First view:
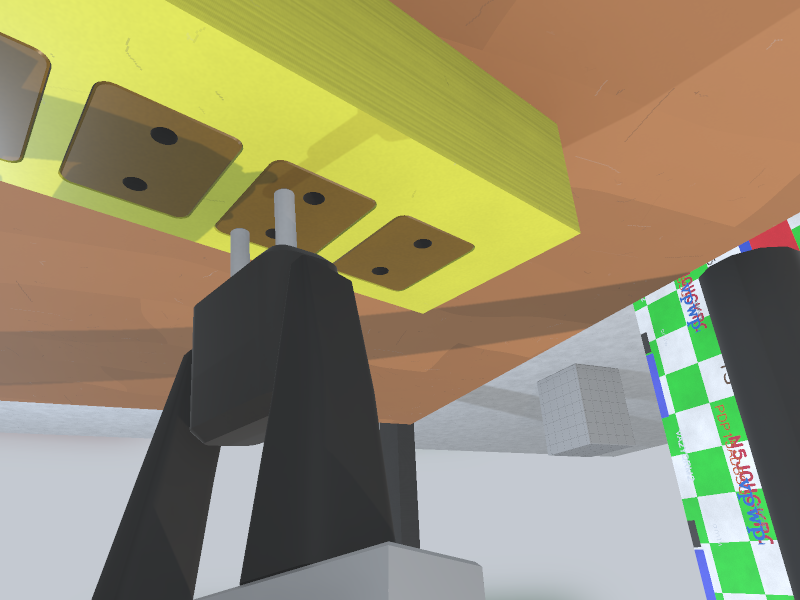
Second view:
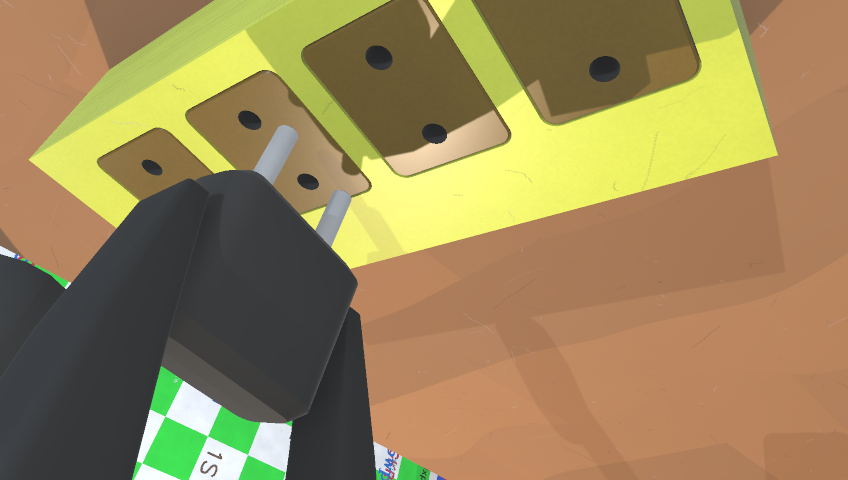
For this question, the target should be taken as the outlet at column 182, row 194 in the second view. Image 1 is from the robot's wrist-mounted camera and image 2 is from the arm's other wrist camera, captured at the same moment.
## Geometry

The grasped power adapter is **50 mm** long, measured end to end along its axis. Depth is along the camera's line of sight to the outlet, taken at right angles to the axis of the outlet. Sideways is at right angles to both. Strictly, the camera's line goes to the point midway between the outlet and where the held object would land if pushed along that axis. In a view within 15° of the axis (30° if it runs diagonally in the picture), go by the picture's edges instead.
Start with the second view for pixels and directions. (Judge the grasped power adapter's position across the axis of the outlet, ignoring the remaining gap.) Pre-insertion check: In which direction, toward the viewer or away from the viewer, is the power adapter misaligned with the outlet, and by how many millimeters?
Toward the viewer, 39 mm
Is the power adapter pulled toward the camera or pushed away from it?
pulled
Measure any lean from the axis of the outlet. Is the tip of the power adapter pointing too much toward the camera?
Yes
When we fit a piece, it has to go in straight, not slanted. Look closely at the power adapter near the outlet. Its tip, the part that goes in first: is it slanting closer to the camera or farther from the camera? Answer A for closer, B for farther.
A
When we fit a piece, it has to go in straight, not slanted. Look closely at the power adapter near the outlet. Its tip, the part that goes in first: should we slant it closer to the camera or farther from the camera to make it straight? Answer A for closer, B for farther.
B
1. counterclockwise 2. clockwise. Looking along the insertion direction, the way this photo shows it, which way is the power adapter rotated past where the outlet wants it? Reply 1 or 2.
2
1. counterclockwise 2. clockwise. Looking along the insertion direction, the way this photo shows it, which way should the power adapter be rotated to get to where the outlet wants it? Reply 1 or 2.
1
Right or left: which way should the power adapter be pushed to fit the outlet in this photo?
It should be pushed to the left.
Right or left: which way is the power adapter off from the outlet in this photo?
It's off to the right.
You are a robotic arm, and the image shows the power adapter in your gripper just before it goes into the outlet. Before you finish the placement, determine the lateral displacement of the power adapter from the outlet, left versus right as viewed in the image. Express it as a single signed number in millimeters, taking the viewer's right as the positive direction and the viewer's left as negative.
+22 mm
